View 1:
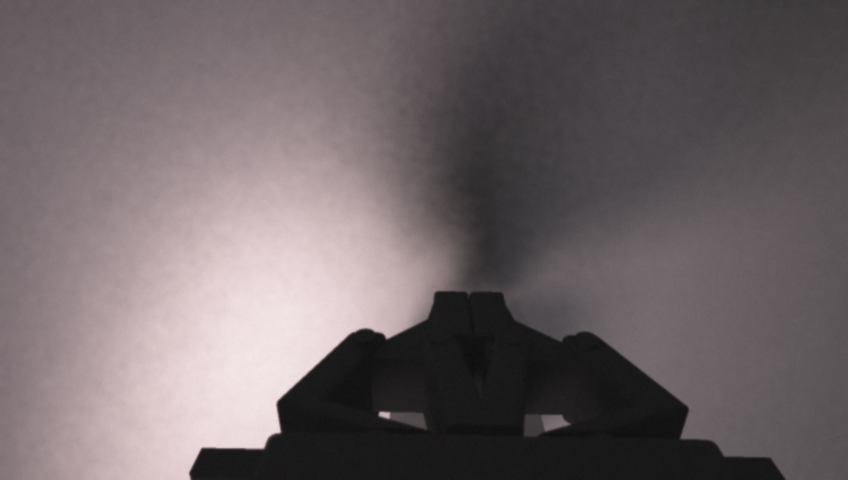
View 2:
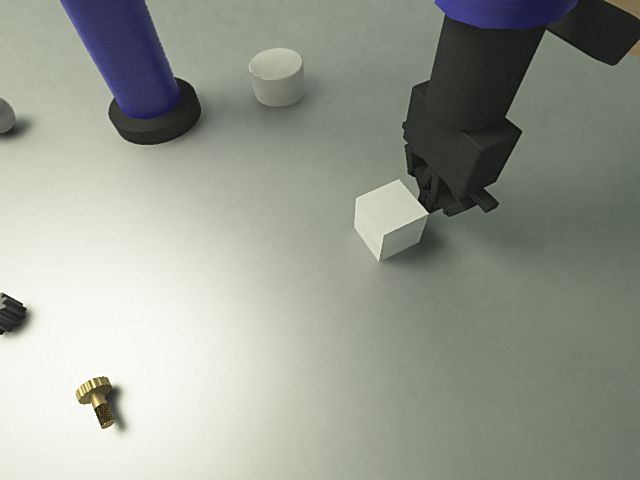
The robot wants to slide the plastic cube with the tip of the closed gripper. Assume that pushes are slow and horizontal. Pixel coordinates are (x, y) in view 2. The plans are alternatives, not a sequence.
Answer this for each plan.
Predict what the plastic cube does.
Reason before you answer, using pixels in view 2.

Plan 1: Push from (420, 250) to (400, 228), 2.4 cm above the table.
Center of mass: (388, 220)
The line of the push goes through the center of mass.
That leaves almost no lever to turn it.
Answer: It slides along with almost no turn.

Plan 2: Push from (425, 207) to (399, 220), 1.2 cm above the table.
Center of mass: (388, 220)
The line of the push goes through the center of mass.
That leaves almost no lever to turn it.
Answer: It slides along with almost no turn.
